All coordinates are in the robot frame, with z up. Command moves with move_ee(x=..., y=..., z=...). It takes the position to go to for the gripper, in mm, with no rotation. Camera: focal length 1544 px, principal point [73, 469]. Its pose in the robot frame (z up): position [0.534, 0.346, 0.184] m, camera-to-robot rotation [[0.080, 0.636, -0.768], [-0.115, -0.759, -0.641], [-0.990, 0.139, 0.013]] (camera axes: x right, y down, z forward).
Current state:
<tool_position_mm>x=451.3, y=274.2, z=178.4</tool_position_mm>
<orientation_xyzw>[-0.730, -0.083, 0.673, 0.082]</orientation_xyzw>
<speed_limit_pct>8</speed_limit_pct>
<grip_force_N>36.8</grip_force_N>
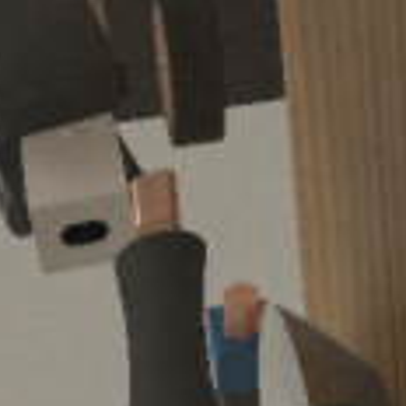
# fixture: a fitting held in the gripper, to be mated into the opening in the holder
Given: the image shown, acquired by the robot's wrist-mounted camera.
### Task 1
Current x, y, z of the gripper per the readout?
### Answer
x=451.3, y=274.2, z=178.4

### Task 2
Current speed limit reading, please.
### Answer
8%
